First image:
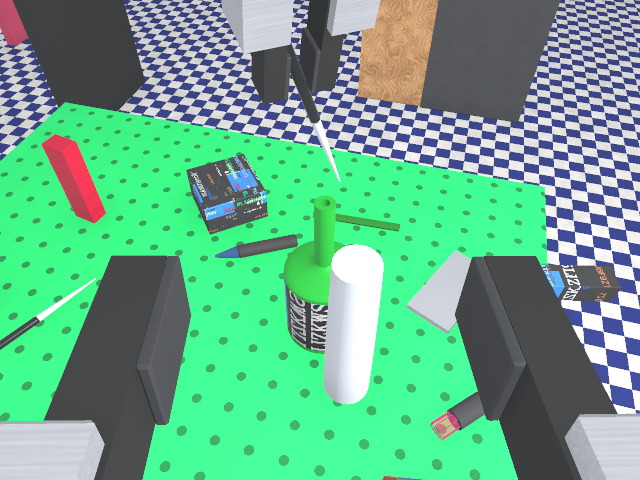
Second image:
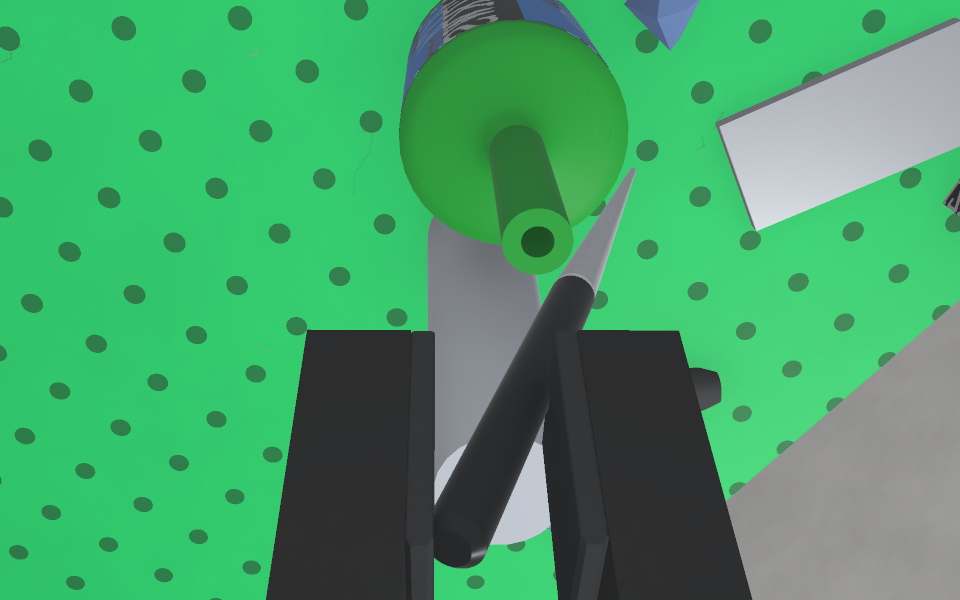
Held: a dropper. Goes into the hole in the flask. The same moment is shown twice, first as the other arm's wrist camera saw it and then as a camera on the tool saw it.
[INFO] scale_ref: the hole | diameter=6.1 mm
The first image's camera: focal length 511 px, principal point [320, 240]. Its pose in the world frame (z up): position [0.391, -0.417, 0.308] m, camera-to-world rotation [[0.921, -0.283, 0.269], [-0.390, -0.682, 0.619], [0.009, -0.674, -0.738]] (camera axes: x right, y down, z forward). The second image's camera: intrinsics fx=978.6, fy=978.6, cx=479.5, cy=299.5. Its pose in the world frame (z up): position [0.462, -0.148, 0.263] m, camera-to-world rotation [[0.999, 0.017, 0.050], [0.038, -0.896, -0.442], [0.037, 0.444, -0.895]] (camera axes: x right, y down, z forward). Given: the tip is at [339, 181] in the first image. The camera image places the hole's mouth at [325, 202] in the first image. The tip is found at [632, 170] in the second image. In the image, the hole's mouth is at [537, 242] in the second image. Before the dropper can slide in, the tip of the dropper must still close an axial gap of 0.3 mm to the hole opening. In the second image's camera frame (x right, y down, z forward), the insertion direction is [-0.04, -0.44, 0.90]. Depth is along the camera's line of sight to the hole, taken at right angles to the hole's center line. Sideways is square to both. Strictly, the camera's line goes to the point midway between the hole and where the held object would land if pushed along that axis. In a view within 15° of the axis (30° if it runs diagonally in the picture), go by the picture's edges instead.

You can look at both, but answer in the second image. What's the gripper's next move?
Swing the dropper's back end 17.2° right and 7.2° away from the camera, pivoting on its tip. Move the dropper 20.0 mm left and 6.5 mm away from the camera. Then guide it straight in.
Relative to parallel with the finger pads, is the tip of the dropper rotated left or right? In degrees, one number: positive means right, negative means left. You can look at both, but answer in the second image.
18.6
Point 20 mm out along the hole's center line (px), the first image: [325, 176]
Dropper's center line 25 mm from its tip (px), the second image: [608, 221]
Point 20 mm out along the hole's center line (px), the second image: [548, 290]
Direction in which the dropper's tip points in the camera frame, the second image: [0.28, -0.42, 0.86]
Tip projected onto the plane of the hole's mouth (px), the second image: [632, 170]
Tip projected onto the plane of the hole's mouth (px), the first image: [339, 181]
